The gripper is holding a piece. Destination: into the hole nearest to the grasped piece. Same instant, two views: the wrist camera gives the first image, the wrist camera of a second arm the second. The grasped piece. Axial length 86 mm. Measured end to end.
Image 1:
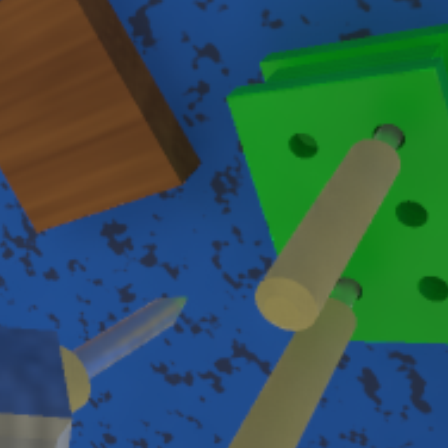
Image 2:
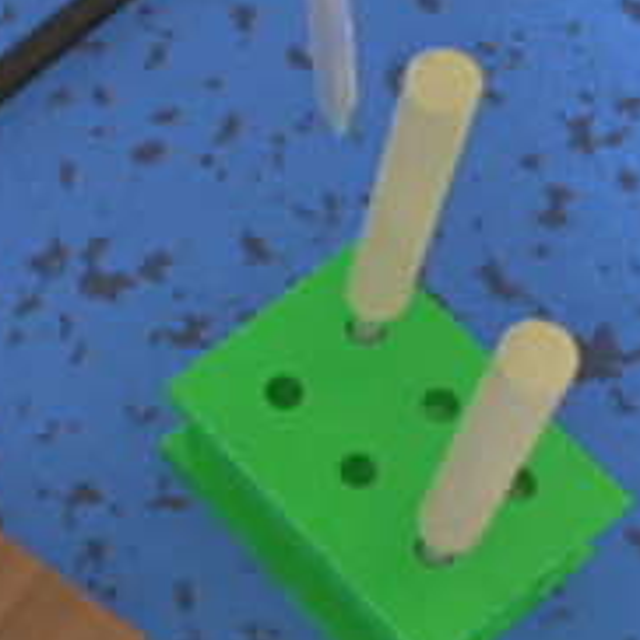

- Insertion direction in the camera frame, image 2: [0.00, 0.29, 0.96]
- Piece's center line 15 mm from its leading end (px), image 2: [332, 46]
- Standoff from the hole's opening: 64.2 mm
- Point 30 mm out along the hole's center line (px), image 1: [253, 211]
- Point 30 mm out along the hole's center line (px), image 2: [307, 295]
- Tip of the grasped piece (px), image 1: [185, 298]
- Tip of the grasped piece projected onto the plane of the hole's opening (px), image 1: [308, 137]
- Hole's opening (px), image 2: [284, 392]
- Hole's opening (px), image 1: [303, 145]

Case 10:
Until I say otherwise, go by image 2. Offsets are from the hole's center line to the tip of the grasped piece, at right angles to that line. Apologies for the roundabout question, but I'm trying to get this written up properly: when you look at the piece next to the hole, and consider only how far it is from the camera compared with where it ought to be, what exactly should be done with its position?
Move it closer to the camera
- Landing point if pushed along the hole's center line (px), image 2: [283, 377]
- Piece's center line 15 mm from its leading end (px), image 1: [133, 331]
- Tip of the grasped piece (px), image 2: [340, 134]

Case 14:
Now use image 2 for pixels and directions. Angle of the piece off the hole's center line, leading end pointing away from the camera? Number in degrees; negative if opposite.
-3

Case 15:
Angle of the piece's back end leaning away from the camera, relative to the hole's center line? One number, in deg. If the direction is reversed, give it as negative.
3
